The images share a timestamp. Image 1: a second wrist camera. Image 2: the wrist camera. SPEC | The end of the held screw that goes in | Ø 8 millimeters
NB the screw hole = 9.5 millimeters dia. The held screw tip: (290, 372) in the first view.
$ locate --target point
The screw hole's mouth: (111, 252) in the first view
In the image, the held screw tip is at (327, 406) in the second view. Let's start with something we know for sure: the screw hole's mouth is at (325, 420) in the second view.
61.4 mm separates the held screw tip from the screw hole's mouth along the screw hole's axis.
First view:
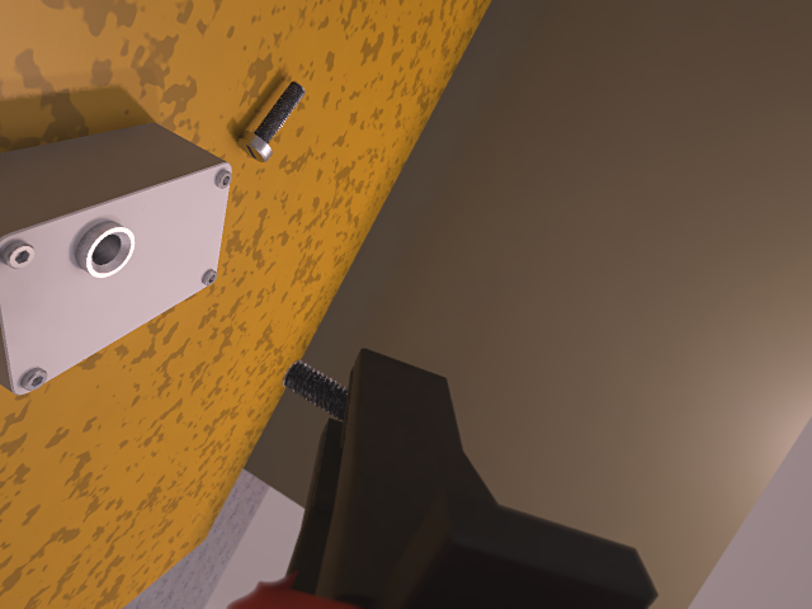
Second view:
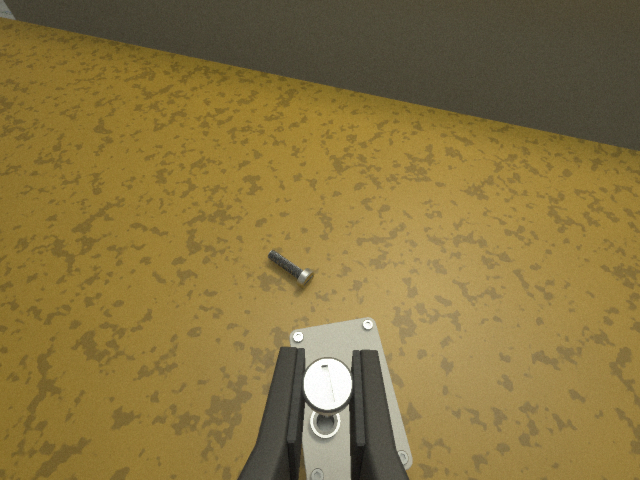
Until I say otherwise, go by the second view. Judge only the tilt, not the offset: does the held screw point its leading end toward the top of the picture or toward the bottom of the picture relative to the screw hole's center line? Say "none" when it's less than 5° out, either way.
none
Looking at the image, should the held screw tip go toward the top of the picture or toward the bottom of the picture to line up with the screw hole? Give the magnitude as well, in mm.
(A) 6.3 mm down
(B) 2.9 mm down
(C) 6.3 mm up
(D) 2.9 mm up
D
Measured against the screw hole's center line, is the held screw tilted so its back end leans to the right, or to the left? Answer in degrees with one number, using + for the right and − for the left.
-0.2
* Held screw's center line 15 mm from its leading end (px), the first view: (340, 402)
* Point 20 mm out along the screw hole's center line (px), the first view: (169, 287)
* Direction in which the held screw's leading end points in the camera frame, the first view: [-0.86, -0.48, 0.15]
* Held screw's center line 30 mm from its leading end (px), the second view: (327, 389)
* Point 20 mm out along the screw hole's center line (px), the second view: (325, 414)
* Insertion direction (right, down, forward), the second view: [0.00, 0.57, 0.82]
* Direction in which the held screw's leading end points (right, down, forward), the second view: [0.00, 0.57, 0.82]
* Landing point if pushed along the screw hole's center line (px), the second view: (326, 427)
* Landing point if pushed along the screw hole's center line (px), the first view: (102, 257)
